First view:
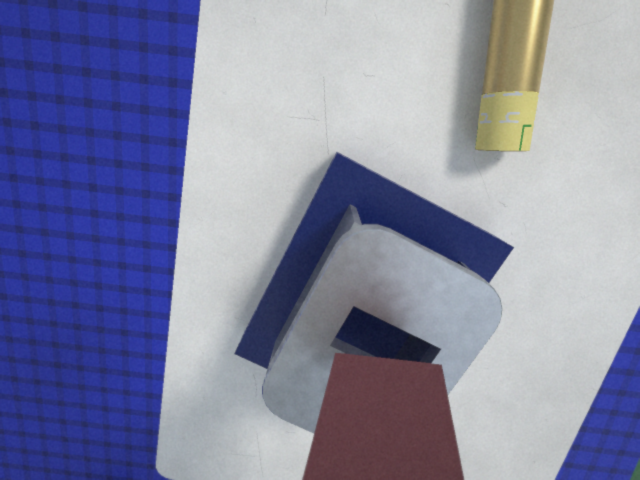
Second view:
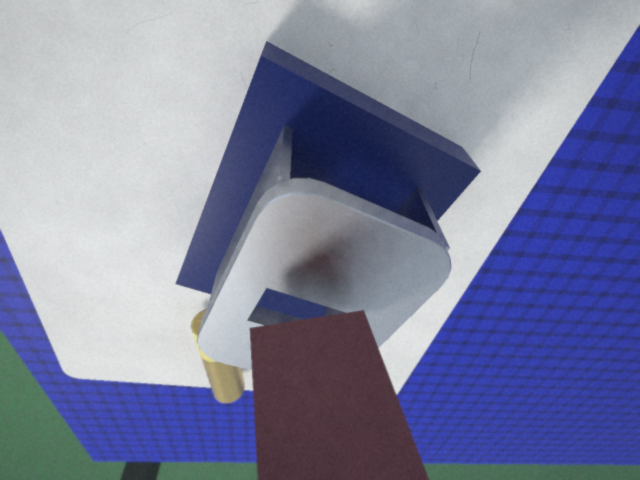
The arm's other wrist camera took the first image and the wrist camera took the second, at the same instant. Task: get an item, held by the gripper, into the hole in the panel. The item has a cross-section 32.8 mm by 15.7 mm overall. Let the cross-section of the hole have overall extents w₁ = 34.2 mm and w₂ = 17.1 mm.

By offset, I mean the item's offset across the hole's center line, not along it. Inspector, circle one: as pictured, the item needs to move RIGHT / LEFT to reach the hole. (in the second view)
Left
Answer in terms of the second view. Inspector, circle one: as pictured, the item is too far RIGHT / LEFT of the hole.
Right
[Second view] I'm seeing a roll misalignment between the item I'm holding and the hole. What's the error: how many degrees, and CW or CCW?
27.2° CCW
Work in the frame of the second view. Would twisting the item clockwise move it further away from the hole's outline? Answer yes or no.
No
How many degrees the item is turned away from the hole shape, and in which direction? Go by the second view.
27.2° counterclockwise
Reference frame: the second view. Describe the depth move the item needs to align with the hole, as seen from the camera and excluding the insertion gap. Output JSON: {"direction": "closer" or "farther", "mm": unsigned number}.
{"direction": "farther", "mm": 5.1}
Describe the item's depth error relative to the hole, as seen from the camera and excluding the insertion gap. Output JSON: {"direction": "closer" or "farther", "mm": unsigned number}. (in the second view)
{"direction": "closer", "mm": 5.1}
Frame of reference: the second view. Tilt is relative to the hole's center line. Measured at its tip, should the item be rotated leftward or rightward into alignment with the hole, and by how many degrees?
Rightward, 9.1°
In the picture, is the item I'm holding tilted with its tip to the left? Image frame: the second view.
Yes
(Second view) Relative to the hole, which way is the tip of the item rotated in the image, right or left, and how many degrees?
Left, 9.1 degrees
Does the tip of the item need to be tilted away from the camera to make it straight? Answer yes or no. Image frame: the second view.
no
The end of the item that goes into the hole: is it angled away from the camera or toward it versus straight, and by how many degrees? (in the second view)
Away from the camera, 2.1°
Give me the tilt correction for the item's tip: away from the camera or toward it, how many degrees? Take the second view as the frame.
Toward the camera, 2.1°
